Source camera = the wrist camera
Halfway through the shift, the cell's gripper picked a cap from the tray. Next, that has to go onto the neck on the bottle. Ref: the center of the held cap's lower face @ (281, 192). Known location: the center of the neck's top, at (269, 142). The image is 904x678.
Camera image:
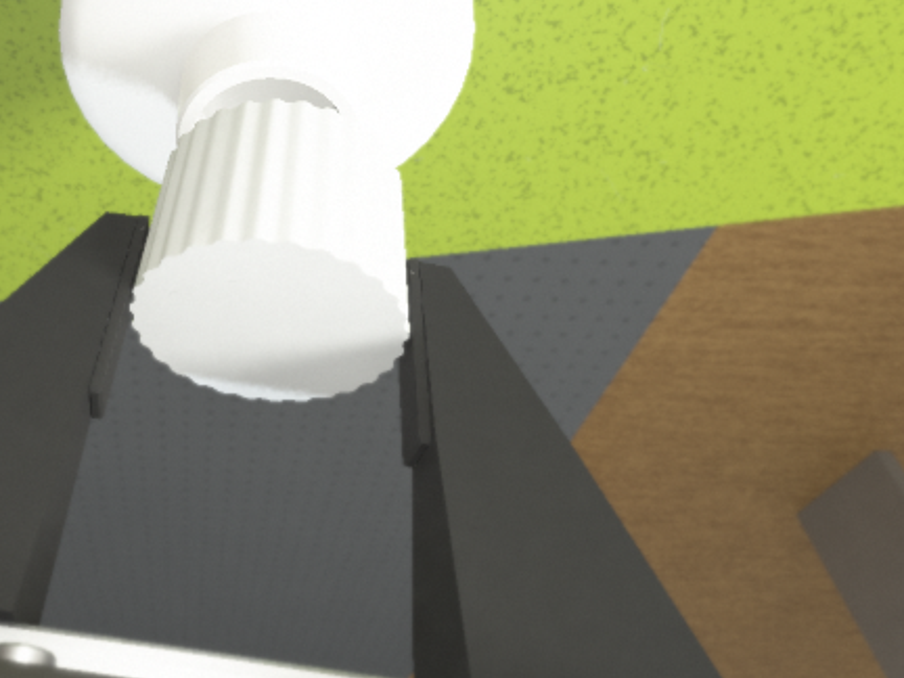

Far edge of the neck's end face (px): (272, 208)
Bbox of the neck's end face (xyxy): [179, 65, 359, 208]
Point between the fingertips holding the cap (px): (275, 251)
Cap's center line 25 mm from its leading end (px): (268, 321)
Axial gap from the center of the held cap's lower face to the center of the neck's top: 9.9 mm
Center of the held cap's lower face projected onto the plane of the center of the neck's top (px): (279, 153)
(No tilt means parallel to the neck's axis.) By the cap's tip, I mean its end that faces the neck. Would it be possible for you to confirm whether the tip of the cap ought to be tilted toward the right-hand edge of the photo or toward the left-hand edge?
It ought to be tilted toward the left-hand edge.
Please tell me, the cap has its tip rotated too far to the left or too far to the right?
Too far to the right.
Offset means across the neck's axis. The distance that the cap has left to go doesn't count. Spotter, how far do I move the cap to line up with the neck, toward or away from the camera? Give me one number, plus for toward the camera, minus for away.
+2.4 mm
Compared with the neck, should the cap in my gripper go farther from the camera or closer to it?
It should go closer to the camera.
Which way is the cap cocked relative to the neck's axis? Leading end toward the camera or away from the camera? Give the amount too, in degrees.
Toward, 3°
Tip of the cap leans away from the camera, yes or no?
No
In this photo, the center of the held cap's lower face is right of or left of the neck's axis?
Right
